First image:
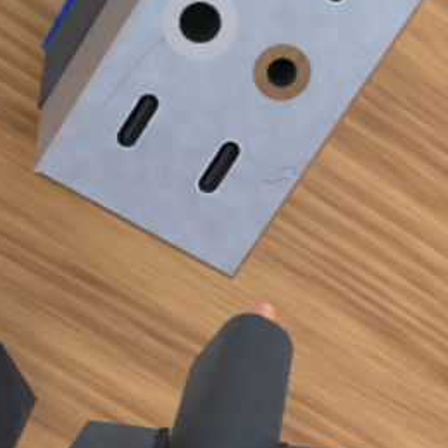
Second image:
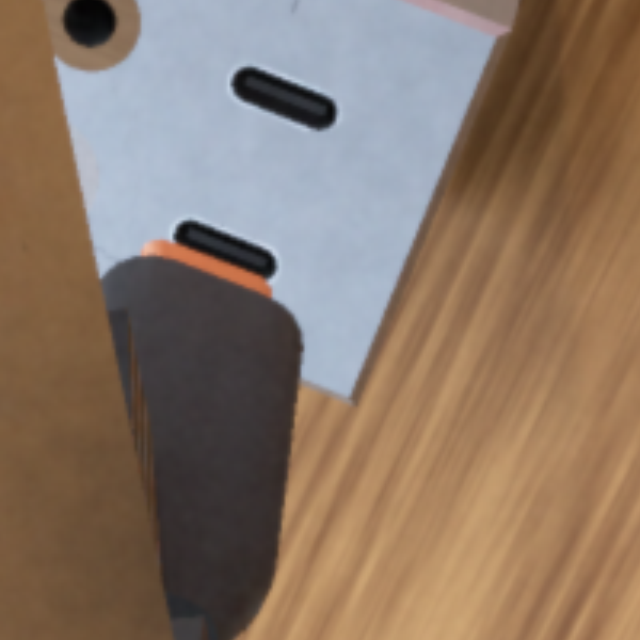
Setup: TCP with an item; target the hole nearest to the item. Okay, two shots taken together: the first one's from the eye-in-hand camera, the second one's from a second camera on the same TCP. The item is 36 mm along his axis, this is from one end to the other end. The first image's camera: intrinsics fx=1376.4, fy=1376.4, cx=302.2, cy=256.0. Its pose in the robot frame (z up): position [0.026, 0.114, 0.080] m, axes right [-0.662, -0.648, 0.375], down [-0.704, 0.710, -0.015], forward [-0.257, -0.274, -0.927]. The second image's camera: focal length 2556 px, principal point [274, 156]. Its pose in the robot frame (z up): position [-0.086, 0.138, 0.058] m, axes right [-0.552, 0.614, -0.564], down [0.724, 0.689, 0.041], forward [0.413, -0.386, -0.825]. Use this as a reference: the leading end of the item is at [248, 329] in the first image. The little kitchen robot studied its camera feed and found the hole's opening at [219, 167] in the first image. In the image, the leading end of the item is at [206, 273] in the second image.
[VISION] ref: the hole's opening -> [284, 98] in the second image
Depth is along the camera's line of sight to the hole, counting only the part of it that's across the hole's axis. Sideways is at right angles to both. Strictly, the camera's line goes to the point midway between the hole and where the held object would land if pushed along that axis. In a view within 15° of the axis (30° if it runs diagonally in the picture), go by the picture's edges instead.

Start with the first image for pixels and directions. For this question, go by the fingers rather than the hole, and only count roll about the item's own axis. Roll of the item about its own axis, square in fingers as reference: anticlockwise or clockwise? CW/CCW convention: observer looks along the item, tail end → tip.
Clockwise
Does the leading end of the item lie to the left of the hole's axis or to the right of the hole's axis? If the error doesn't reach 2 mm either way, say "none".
none
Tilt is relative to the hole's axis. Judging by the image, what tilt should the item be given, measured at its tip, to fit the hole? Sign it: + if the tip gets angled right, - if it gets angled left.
-11.6°
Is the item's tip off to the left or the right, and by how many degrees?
The right, 11.6°
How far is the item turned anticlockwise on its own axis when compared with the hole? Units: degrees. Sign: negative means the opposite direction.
-2.5
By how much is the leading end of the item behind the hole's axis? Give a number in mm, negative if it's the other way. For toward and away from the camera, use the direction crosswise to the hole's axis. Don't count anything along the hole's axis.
1.8
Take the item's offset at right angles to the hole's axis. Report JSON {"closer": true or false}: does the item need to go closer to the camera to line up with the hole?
{"closer": true}
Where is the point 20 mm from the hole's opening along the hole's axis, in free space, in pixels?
[230, 221]
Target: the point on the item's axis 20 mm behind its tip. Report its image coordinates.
[226, 425]
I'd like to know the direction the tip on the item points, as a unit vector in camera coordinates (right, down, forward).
[0.07, -0.43, 0.90]
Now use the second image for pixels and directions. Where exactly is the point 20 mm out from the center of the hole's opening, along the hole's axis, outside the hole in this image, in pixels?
[244, 162]
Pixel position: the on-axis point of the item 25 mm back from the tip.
[159, 502]
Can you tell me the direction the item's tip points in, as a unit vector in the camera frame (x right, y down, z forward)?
[0.07, -0.43, 0.90]
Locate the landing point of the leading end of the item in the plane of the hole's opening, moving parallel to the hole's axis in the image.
[307, 97]
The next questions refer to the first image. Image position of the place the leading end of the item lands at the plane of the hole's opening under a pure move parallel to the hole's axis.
[217, 179]
